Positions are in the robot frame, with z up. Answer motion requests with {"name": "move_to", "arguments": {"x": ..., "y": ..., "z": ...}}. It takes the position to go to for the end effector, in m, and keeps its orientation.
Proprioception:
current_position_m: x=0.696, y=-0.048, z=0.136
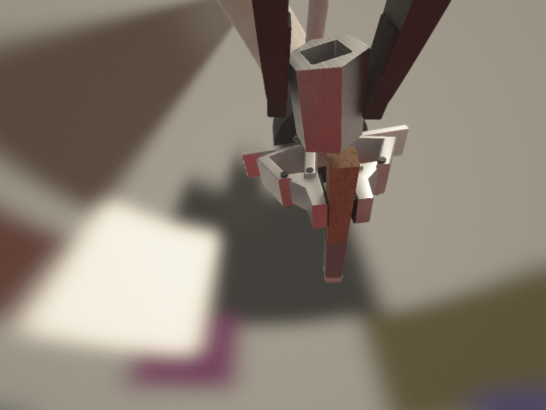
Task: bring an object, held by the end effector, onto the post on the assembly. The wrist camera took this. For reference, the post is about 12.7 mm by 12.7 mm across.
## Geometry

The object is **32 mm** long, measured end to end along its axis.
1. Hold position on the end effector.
{"name": "move_to", "arguments": {"x": 0.696, "y": -0.048, "z": 0.136}}
